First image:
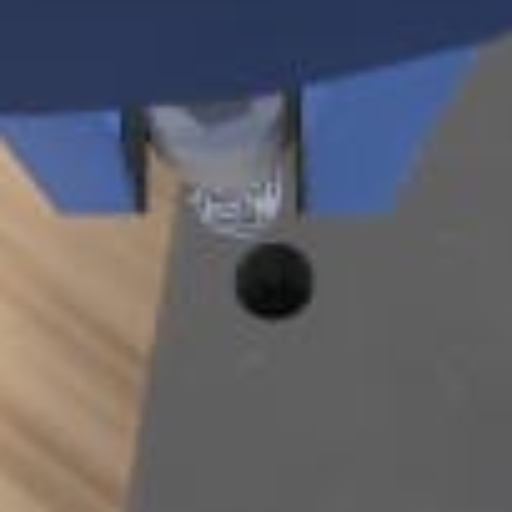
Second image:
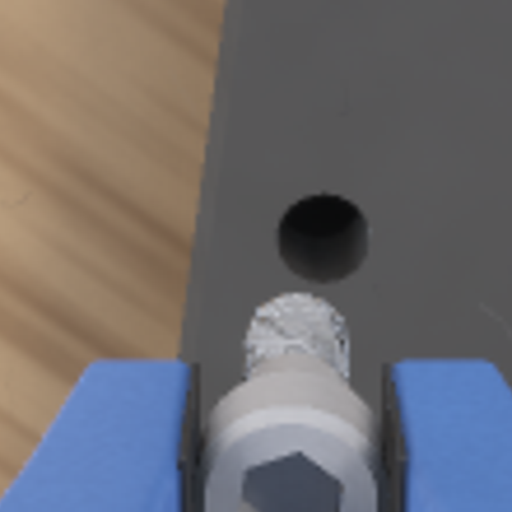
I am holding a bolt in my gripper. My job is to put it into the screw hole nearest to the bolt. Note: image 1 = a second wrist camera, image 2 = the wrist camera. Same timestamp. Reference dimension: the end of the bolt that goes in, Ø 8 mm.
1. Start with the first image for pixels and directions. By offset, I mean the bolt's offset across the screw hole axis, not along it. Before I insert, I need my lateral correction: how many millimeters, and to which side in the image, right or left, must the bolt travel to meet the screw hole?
2.7 mm, right
